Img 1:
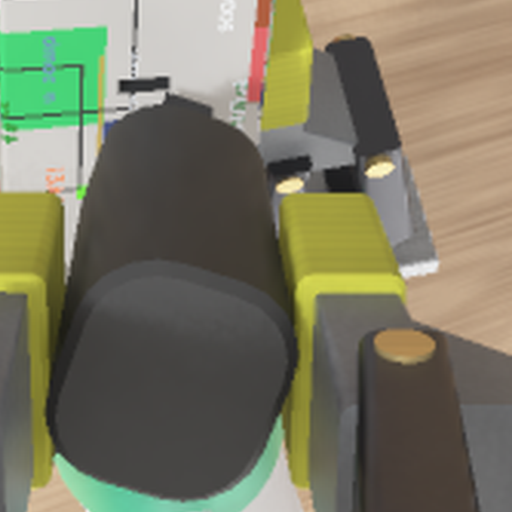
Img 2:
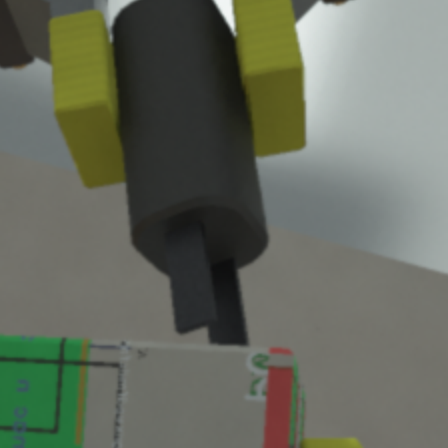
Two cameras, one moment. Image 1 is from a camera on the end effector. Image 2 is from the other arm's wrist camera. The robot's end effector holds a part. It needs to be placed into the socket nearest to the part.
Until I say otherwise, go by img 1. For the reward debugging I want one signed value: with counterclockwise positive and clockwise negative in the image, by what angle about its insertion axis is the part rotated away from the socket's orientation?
-18°
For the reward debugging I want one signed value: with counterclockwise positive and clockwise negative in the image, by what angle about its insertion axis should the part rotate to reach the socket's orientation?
18°
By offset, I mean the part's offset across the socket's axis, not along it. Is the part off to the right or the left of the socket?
It's off to the right.
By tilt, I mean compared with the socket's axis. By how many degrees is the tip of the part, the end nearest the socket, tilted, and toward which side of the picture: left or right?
6° to the right
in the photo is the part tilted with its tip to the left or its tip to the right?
right
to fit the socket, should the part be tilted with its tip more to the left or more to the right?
left
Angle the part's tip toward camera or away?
toward
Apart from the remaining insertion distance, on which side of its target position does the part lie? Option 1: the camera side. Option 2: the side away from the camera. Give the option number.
2
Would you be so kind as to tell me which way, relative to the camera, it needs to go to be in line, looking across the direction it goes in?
Toward the camera
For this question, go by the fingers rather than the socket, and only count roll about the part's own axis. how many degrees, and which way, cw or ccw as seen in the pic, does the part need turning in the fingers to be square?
19° ccw
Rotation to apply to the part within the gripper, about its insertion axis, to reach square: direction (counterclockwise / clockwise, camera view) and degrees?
counterclockwise, 19°
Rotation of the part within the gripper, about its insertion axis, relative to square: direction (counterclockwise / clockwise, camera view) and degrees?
clockwise, 19°
